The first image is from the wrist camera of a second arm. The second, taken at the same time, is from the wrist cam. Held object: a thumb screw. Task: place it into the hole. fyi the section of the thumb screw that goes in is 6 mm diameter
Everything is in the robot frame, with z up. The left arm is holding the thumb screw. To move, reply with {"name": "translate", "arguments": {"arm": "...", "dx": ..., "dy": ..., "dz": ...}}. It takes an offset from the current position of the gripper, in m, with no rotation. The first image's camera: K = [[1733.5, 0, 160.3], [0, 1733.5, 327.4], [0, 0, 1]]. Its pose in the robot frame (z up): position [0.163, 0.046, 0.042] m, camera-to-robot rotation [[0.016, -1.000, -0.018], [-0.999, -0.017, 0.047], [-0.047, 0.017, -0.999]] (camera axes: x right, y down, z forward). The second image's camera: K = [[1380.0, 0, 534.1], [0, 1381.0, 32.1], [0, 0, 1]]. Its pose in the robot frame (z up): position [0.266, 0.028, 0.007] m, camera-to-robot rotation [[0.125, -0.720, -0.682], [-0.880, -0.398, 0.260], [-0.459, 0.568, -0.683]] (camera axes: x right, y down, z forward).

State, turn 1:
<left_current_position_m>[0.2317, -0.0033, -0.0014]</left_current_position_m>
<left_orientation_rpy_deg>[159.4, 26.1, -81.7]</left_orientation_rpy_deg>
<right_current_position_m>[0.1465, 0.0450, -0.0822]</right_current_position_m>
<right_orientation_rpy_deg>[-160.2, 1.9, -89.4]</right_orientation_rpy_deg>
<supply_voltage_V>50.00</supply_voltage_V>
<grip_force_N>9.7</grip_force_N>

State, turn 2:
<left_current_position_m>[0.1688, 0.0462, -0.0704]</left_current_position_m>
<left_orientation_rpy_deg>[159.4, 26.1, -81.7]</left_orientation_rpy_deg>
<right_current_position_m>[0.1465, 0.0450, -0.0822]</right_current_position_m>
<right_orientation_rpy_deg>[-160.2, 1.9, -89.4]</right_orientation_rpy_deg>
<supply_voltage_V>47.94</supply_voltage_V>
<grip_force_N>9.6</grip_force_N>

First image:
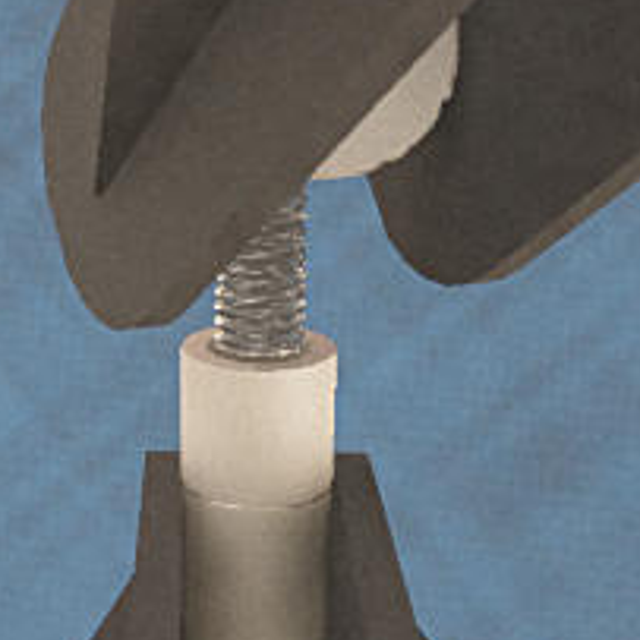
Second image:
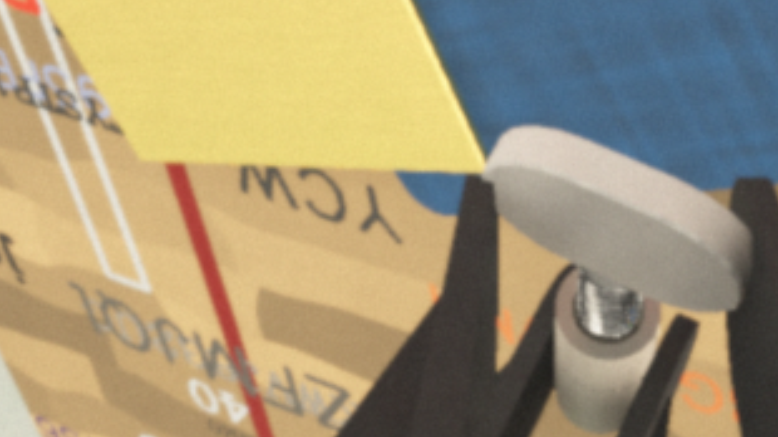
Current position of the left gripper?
[0.1688, 0.0462, -0.0704]
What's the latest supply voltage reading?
47.94 V
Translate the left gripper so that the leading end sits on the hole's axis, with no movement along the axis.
{"name": "translate", "arguments": {"arm": "left", "dx": 0.0000, "dy": 0.0000, "dz": 0.0000}}
